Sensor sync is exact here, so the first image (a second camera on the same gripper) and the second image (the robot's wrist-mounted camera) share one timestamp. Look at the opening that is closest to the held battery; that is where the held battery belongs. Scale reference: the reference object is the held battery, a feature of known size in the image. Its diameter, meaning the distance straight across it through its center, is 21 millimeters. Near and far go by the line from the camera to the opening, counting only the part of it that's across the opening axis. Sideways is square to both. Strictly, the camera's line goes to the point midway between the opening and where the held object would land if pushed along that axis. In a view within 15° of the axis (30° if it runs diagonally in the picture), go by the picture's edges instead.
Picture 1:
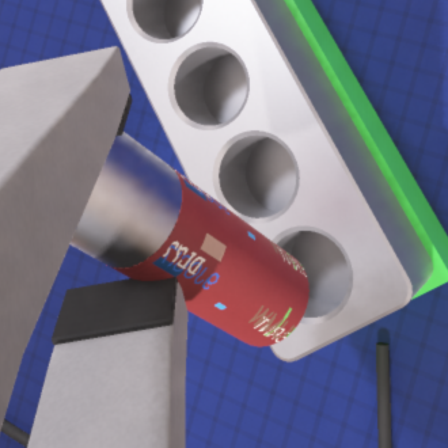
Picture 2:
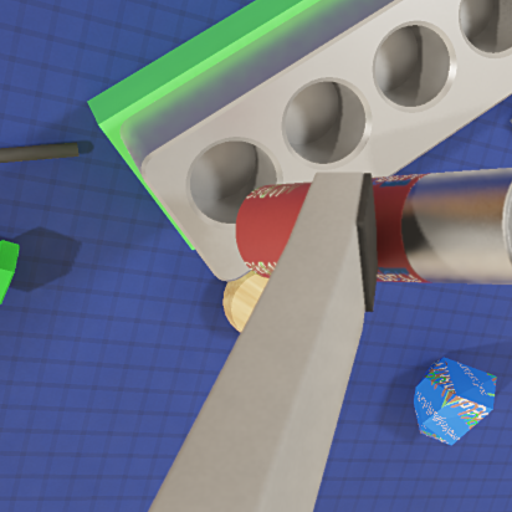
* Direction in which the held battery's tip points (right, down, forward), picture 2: [-0.80, 0.02, 0.60]
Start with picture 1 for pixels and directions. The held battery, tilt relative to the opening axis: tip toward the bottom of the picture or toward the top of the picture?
Down
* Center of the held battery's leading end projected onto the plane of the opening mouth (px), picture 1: (309, 275)
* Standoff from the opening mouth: 34 mm
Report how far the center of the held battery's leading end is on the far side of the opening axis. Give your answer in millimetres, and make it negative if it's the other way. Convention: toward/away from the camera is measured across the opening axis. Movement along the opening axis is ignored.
-1
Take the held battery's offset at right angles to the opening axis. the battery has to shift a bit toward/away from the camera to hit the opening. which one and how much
away, 1 mm
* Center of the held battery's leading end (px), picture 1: (267, 298)
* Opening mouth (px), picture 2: (235, 184)
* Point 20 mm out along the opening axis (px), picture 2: (255, 208)
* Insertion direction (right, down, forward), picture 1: [0.37, 0.11, 0.92]
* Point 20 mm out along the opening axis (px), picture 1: (282, 287)
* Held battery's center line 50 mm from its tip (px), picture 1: (126, 206)
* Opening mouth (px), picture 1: (305, 274)
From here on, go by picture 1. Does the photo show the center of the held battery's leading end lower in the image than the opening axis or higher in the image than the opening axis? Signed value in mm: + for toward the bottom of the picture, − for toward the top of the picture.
1
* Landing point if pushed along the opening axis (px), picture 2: (235, 188)
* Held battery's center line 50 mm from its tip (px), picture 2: (448, 227)
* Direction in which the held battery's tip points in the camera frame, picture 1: [0.55, 0.53, 0.64]
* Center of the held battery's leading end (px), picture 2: (272, 231)
